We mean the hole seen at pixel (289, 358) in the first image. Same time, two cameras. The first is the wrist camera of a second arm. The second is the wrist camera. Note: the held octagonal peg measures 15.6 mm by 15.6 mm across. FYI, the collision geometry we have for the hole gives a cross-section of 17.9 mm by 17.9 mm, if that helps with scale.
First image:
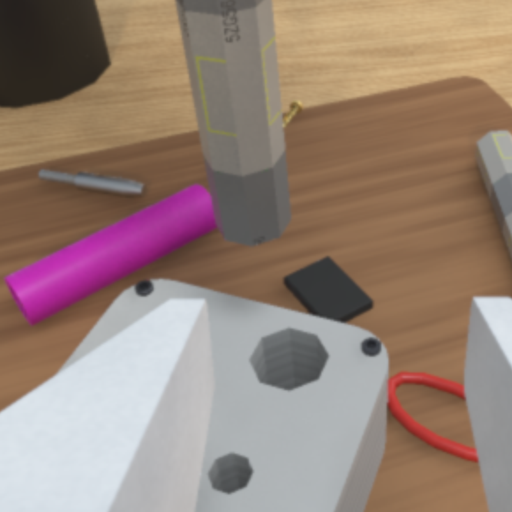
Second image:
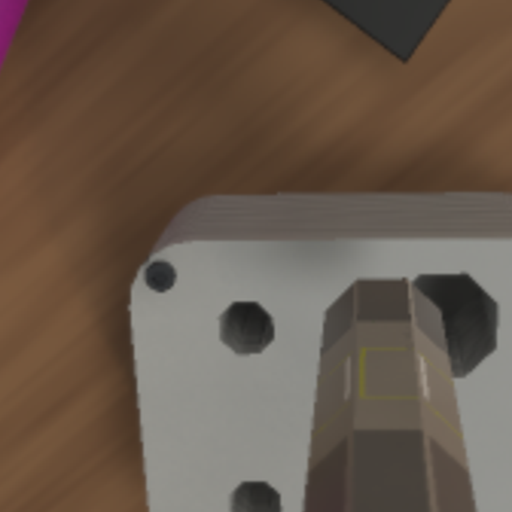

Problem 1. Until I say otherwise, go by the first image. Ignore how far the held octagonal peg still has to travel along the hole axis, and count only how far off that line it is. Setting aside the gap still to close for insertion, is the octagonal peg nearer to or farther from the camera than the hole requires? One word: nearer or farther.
farther
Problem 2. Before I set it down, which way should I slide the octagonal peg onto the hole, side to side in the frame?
Right
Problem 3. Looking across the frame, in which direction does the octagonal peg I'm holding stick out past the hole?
To the left.
